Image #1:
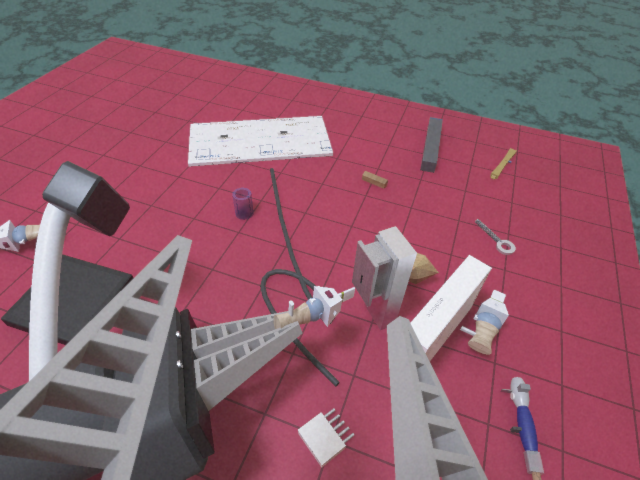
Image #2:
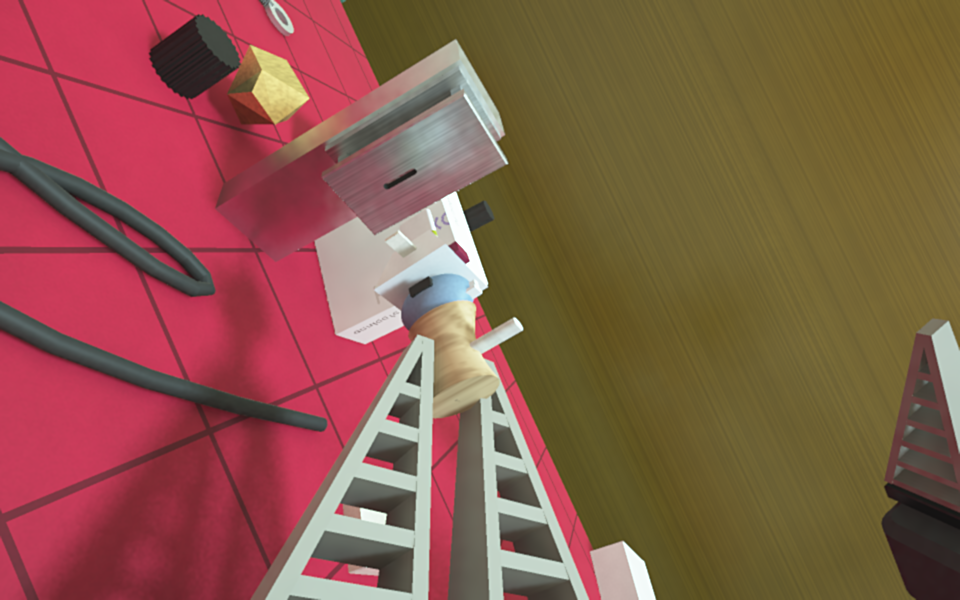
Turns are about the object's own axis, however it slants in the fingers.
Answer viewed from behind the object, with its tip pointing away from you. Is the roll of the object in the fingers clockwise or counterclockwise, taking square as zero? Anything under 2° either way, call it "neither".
clockwise
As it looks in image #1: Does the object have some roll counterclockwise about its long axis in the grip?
no
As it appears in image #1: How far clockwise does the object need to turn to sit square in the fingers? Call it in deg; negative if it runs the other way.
-26
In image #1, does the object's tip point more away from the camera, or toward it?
away
